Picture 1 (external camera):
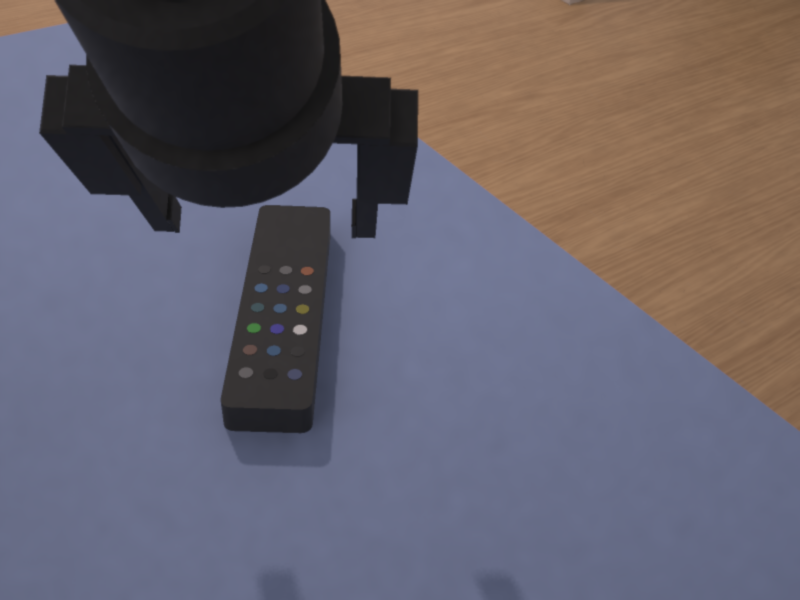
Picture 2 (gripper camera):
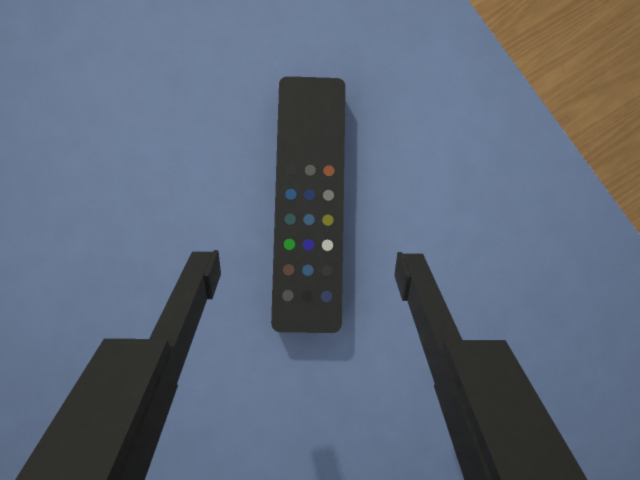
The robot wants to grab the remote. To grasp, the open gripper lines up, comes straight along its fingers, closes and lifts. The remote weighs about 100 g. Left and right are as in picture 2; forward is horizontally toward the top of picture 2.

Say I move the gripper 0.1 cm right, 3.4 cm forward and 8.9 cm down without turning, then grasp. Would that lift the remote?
Yes.
